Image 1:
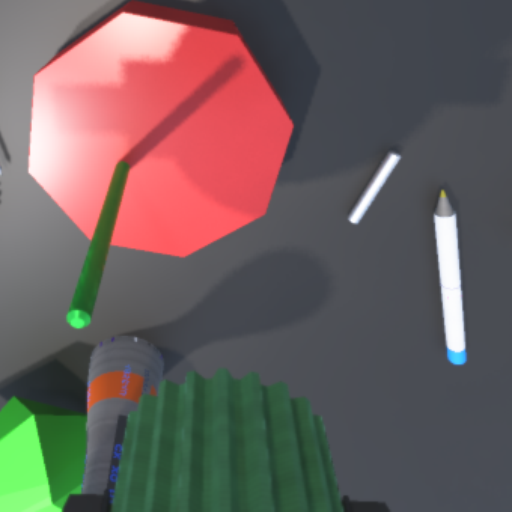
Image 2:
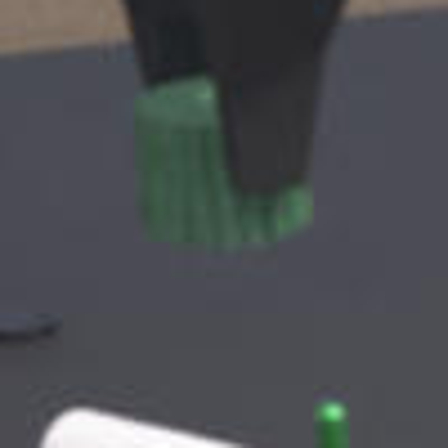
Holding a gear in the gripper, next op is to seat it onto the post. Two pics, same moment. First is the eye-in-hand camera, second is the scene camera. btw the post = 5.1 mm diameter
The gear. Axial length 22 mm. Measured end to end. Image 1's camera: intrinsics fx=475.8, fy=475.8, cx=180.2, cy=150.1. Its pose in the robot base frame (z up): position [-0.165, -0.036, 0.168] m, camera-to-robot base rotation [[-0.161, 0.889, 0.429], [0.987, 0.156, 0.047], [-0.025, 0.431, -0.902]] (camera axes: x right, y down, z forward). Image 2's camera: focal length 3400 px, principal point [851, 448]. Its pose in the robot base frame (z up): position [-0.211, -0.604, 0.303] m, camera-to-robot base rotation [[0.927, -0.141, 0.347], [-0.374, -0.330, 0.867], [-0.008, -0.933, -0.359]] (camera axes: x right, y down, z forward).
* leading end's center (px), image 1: [224, 440]
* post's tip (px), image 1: [77, 323]
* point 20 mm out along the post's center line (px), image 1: [51, 412]
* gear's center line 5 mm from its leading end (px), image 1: [225, 475]
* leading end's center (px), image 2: [227, 219]
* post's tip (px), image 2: [329, 406]
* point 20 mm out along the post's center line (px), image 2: [322, 299]
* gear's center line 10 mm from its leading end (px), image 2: [223, 166]
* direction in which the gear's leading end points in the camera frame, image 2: [0.01, 0.92, 0.40]
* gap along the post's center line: 27.9 mm
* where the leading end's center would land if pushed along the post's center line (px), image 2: [239, 366]
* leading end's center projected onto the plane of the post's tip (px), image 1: [216, 305]
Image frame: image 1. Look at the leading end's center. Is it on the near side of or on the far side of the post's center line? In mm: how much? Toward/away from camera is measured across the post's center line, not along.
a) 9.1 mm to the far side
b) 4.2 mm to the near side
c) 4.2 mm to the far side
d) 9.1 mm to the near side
d
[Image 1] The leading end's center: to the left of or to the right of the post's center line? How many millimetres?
27.8 mm right
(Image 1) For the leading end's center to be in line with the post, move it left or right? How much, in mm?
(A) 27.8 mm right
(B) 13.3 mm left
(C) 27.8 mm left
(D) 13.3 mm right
C
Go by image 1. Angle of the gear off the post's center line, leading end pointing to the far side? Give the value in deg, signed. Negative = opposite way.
1
